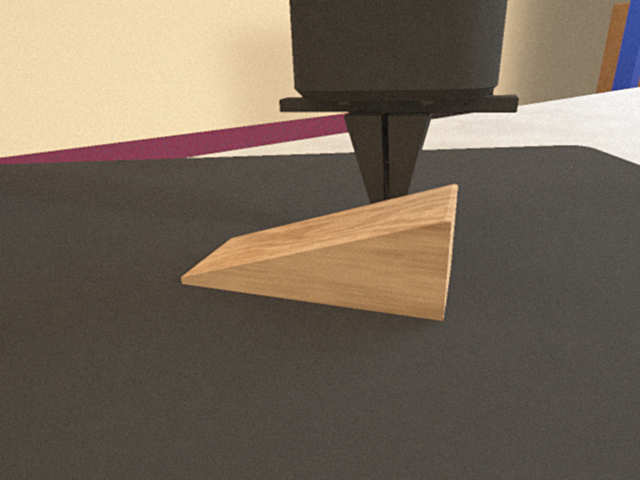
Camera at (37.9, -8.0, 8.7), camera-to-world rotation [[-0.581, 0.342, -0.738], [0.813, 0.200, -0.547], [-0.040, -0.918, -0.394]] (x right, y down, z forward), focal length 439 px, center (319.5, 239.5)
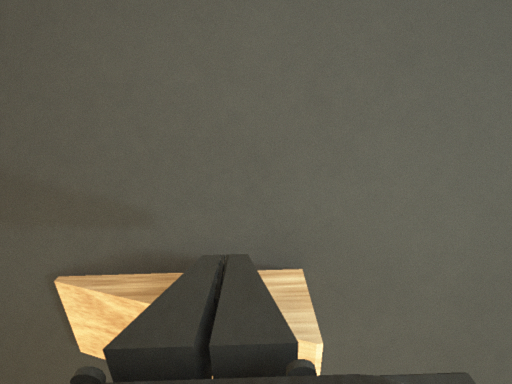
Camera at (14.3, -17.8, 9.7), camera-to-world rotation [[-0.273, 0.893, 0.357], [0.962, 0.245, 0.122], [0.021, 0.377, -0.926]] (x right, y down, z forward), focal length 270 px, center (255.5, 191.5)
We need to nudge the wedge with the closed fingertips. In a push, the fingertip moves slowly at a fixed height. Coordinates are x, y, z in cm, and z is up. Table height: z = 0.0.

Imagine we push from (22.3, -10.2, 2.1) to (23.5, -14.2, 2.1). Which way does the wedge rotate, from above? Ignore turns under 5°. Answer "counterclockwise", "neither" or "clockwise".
neither
